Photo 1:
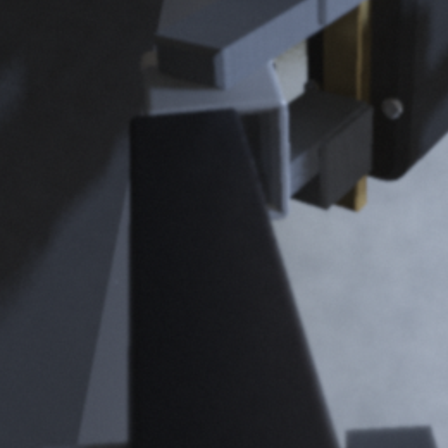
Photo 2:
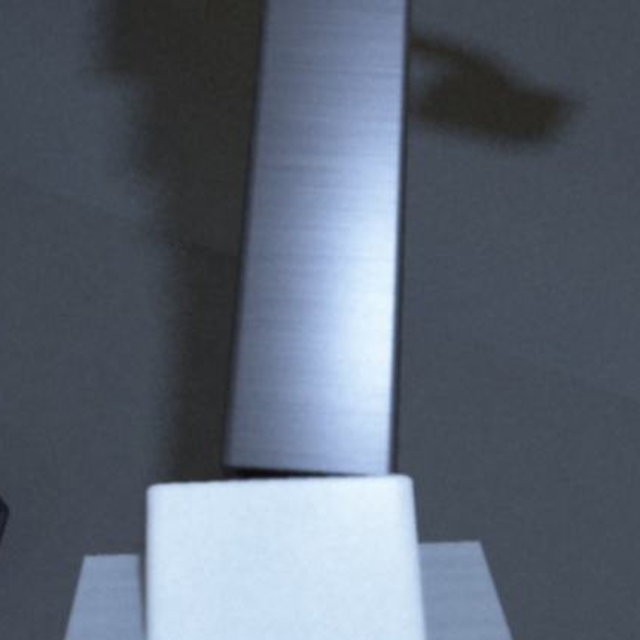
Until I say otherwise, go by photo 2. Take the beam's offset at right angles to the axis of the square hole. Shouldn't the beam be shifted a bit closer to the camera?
Yes

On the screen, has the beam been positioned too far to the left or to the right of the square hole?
It has been positioned too far to the right.

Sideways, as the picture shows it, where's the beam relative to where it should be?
Too far right

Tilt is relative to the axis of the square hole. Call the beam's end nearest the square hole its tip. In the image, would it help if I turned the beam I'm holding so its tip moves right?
Yes

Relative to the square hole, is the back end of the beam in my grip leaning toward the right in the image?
Yes
